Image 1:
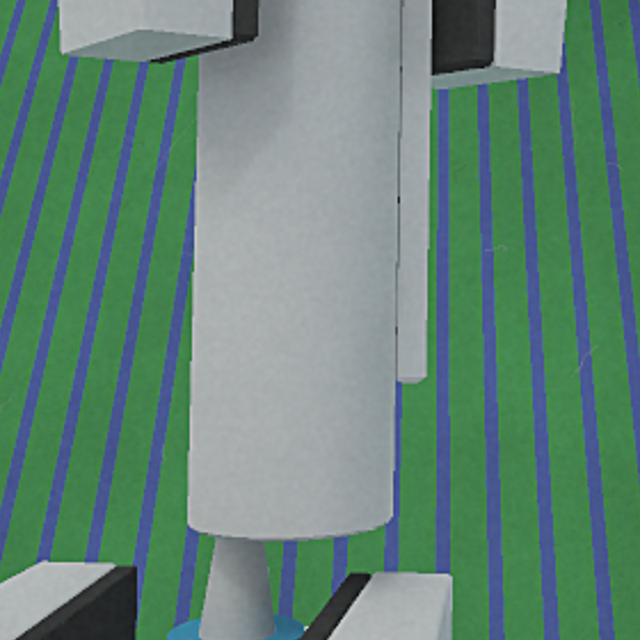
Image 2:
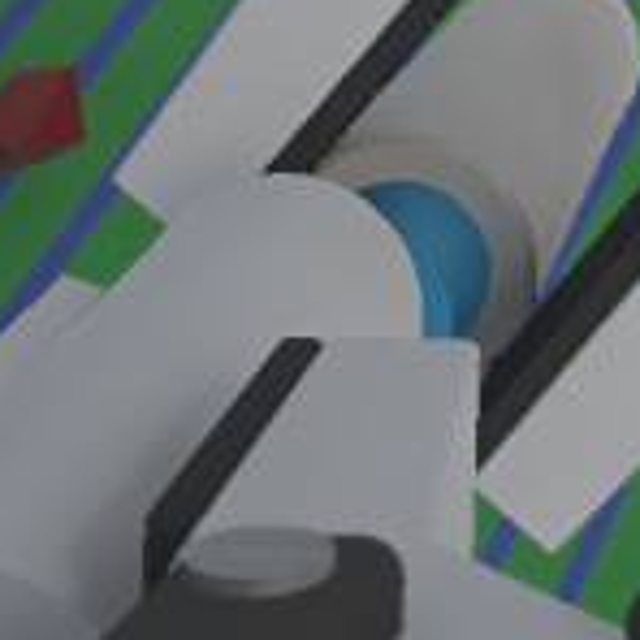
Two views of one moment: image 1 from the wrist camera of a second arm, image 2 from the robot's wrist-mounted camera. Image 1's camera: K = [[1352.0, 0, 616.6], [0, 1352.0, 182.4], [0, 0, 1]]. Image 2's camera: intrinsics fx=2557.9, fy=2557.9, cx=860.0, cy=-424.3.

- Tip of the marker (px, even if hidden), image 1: [240, 531]
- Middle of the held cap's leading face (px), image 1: [291, 521]
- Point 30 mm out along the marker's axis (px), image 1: [252, 170]
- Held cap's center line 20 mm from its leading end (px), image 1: [297, 277]
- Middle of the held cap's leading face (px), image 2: [283, 311]
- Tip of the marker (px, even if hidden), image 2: [336, 364]
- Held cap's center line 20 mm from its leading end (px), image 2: [194, 431]
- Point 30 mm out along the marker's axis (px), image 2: [207, 554]
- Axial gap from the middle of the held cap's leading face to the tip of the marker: 1.1 mm
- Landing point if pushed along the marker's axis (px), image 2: [287, 305]
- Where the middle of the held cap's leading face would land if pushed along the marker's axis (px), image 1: [291, 534]

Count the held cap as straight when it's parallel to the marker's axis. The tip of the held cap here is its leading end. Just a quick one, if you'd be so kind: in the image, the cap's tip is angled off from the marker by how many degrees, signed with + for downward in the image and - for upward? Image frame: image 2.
-2°

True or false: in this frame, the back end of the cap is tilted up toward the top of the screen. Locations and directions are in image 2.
False

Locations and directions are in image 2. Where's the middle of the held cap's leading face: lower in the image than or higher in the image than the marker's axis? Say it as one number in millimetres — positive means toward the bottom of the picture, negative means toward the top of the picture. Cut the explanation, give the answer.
-3.5

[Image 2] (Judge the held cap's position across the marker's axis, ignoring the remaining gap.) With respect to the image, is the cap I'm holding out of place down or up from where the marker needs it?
up

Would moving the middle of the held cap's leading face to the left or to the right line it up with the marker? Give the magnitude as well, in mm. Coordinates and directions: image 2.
Right, 2.9 mm

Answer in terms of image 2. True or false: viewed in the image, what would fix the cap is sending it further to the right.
True
